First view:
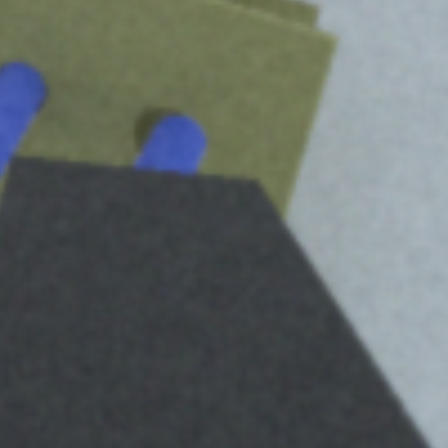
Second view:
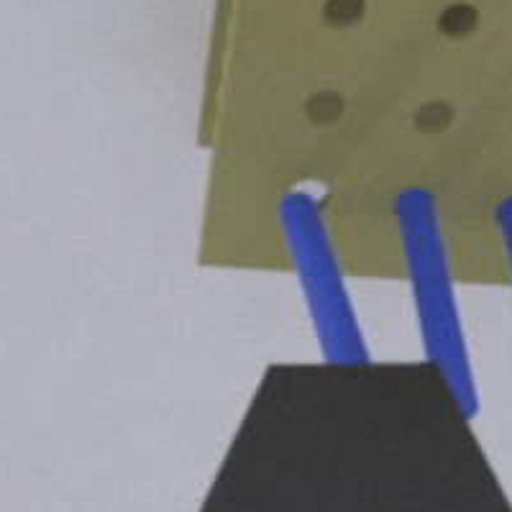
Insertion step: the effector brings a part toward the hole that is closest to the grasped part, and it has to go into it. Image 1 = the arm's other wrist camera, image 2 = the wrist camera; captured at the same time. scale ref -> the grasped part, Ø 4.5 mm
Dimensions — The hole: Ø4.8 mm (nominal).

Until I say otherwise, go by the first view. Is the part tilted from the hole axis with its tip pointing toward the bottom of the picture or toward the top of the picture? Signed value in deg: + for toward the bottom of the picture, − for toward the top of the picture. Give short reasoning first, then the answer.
Tip at (180, 139)
10 mm back along its center line: (163, 172)
If it were straight, that would be at (178, 161)
The difference has a component of 12.0 px toward the bottom of the picture
At about 12.63 px/mm, that's 12.0 / 12.63 = 1.0 mm
Its rear end leans asin(1.0 / 10) = 6° that way, so its tip points toward the top of the picture
Answer: -6
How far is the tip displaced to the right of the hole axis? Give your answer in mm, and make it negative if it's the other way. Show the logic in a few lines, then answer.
Tip at (180, 139), hole at (161, 136)
Gap along the axis ≈ 1.2 mm
Pushed straight in, it lands at (180, 137)
Its miss has a component of 19.0 px right
Scale that way ≈ 11.67 px/mm
Offset = 19.0 / 11.67 = 1.6 mm
Answer: 1.6
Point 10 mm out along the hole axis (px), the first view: (158, 157)
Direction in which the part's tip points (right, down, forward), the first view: [0.16, -0.05, 0.99]
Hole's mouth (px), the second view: (309, 197)
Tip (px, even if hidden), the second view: (296, 204)
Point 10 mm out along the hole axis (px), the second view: (315, 251)
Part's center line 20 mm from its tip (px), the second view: (328, 302)
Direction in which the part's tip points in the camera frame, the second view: [-0.21, -0.43, 0.88]
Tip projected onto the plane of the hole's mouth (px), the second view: (295, 198)
